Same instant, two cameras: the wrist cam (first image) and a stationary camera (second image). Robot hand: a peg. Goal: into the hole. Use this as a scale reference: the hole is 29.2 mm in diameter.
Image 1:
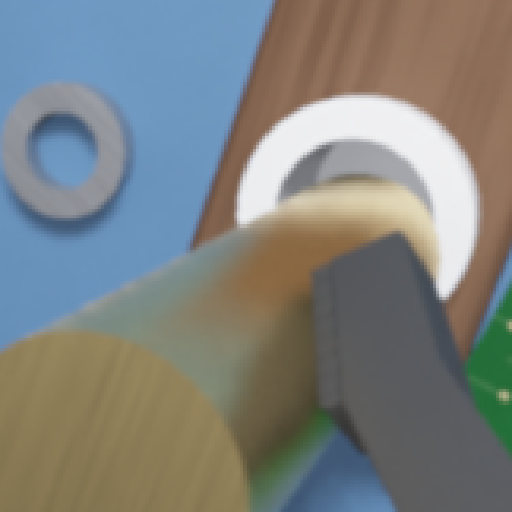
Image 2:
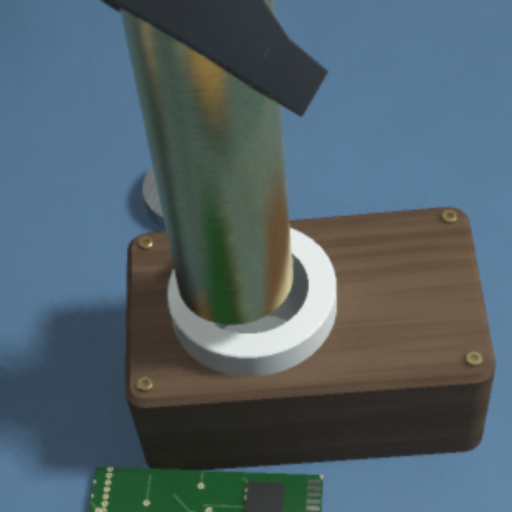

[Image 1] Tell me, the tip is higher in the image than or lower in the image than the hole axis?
Lower

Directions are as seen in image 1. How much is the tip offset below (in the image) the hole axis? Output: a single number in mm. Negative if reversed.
5

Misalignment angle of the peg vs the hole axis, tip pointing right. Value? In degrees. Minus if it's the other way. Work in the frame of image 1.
0

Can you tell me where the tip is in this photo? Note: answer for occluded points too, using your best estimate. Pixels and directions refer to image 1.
(358, 256)

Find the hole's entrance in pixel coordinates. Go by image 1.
(353, 219)

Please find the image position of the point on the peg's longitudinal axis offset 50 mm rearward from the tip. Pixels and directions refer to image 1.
(282, 324)

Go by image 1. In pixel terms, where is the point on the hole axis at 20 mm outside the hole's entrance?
(327, 238)

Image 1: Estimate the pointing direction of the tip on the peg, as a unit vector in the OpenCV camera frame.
[0.29, -0.01, 0.96]

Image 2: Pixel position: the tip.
(235, 277)

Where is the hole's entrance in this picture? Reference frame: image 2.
(250, 286)

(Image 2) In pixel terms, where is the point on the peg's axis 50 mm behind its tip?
(214, 129)

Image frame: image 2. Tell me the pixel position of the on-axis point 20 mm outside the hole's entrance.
(244, 235)

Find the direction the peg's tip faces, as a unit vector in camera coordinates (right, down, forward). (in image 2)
[0.11, 0.52, 0.85]

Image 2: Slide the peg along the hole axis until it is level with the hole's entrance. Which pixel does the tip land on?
(238, 301)

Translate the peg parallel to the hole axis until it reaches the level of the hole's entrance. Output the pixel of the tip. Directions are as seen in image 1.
(370, 246)

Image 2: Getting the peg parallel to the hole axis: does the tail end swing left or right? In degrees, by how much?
0 deg
